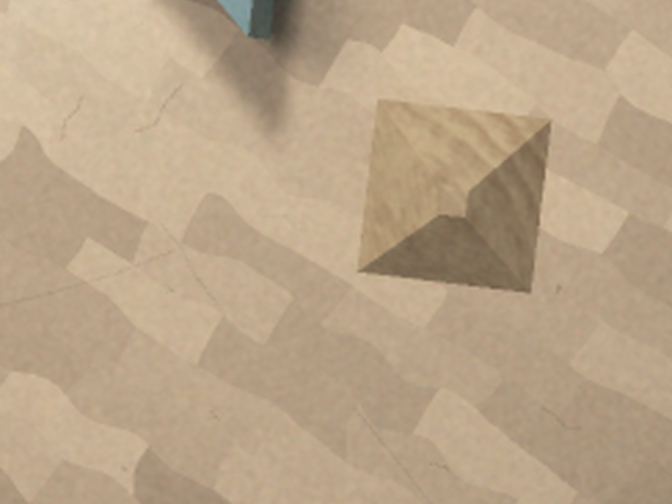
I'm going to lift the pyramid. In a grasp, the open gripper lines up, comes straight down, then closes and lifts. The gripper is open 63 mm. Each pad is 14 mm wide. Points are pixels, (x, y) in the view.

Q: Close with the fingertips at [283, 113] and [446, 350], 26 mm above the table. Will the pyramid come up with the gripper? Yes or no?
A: No
